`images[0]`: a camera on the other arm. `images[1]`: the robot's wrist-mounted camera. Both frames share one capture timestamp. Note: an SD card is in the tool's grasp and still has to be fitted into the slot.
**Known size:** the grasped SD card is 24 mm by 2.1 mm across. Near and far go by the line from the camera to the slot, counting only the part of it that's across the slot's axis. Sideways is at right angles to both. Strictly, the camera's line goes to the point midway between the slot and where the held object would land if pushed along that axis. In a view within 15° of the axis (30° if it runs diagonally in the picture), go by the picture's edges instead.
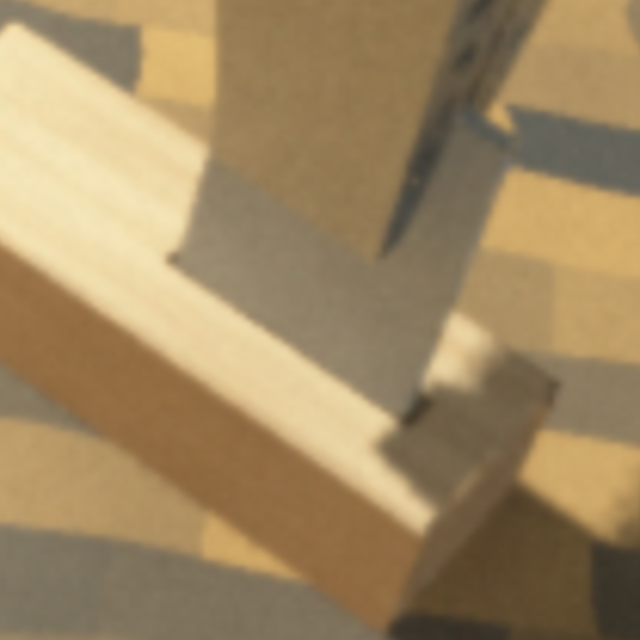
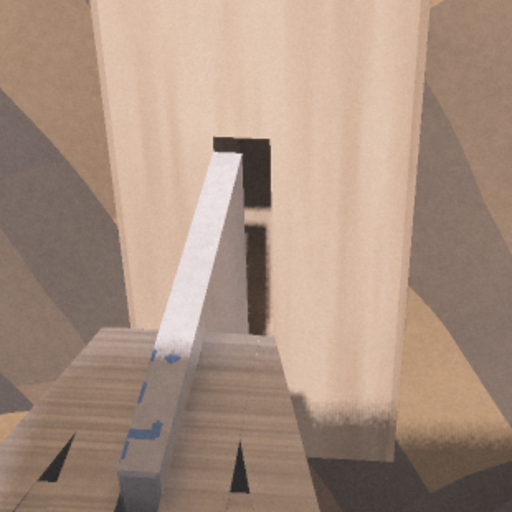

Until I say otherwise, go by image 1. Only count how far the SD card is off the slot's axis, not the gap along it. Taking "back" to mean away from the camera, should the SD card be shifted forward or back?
back
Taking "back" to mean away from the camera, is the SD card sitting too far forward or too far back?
too far forward
